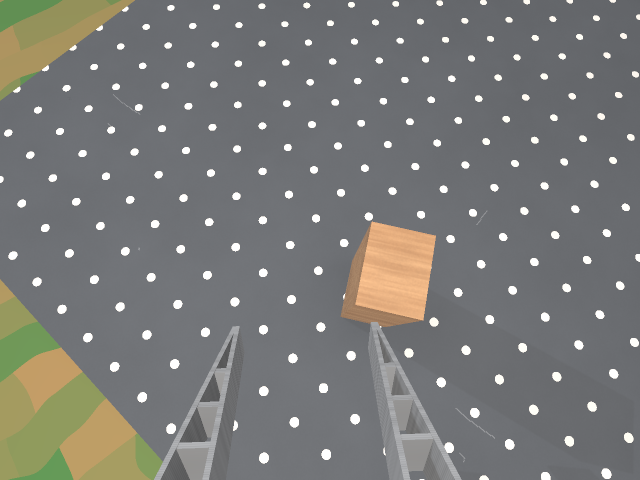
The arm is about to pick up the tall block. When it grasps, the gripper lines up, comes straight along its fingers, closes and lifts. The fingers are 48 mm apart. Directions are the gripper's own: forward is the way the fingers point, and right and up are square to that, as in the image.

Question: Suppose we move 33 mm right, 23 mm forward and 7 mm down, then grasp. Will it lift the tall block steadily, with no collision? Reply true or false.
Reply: true

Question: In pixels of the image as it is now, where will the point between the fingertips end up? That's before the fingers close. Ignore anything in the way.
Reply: (381, 305)
